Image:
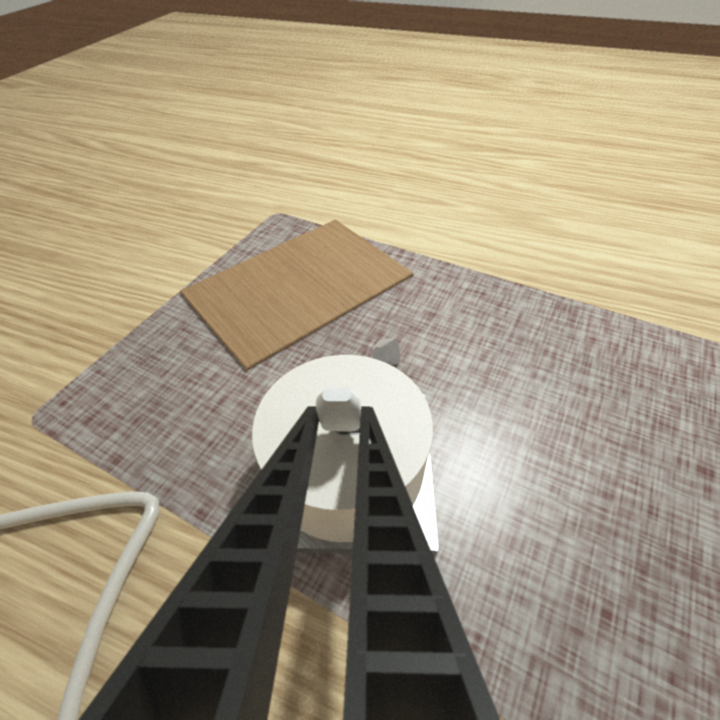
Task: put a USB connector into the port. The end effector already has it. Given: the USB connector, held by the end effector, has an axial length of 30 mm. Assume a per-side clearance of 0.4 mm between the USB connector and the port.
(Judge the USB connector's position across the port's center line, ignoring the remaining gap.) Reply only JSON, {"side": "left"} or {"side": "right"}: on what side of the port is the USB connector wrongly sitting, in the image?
{"side": "left"}

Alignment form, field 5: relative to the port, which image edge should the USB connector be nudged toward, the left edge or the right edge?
Right edge

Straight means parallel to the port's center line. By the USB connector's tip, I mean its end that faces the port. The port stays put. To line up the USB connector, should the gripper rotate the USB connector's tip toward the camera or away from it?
Rotate the tip 10° toward the camera.
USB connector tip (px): (341, 429)
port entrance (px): (350, 429)
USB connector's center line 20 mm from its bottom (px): (338, 407)
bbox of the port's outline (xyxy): [338, 425, 361, 433]
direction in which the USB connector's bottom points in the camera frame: [0.02, 0.51, 0.86]

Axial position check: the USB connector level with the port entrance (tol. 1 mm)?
yes
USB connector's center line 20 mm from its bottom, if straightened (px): (338, 398)
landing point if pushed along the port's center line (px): (341, 429)
